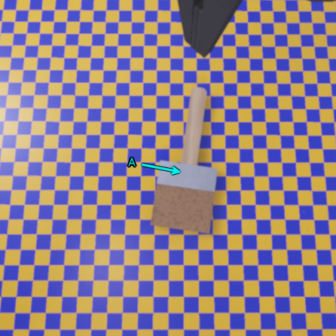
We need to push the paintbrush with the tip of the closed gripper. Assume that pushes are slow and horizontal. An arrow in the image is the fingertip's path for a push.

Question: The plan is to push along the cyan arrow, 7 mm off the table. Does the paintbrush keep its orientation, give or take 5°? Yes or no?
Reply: Yes
